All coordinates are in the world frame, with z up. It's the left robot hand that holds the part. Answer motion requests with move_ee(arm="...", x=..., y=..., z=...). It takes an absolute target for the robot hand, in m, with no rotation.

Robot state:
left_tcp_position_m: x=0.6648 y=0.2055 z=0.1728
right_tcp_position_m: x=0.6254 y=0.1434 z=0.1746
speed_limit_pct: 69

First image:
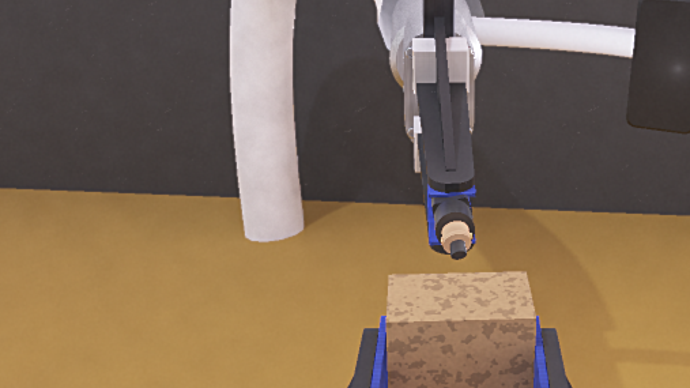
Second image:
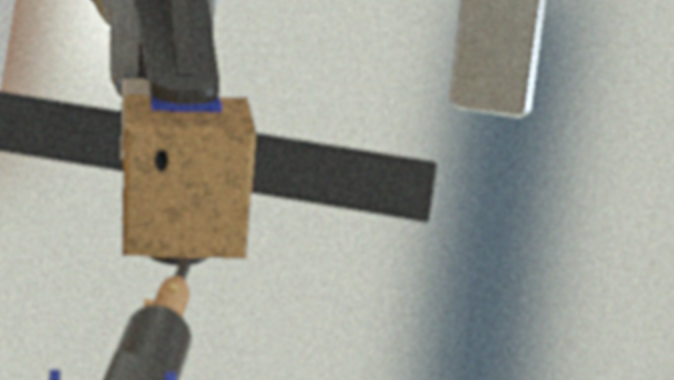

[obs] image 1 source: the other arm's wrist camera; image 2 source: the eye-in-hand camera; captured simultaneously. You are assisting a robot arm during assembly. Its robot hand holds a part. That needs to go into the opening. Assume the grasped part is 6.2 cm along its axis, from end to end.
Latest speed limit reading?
69%
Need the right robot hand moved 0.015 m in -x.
move_ee(arm="right", x=0.6104, y=0.1434, z=0.1746)
